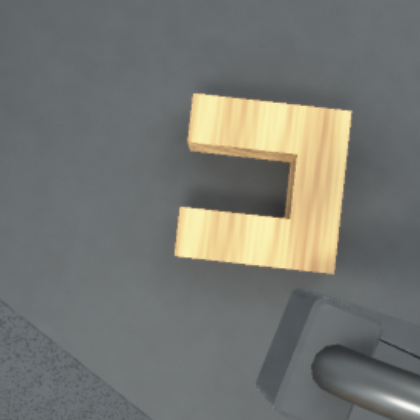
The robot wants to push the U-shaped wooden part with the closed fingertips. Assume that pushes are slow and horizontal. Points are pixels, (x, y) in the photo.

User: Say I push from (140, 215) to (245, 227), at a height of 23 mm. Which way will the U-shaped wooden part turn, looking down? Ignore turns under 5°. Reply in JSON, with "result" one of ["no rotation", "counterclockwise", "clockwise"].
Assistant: {"result": "counterclockwise"}
